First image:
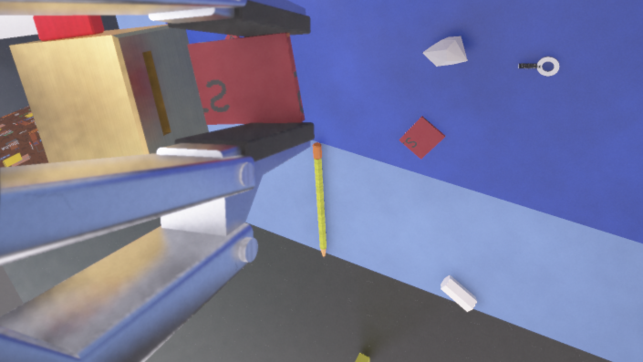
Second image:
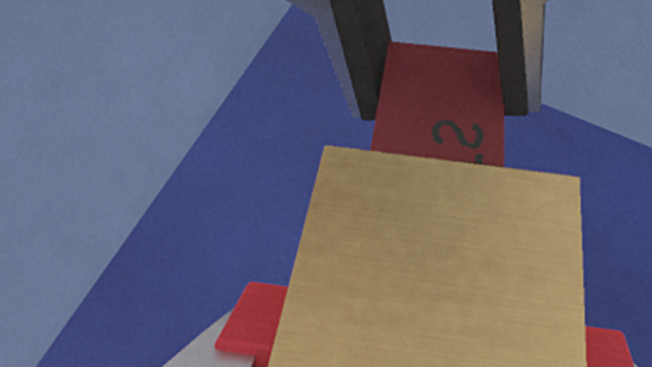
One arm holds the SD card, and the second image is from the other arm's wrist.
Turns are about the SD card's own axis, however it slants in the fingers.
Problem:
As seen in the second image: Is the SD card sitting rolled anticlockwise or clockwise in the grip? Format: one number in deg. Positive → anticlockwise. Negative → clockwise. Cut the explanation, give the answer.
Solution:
-13

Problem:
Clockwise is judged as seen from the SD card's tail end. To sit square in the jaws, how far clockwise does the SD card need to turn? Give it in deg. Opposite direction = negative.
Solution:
+13

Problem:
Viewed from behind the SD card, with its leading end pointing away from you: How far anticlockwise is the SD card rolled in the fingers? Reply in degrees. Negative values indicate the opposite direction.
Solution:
+13

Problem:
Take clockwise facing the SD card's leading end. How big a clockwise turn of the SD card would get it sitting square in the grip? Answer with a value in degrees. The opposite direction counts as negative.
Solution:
-13
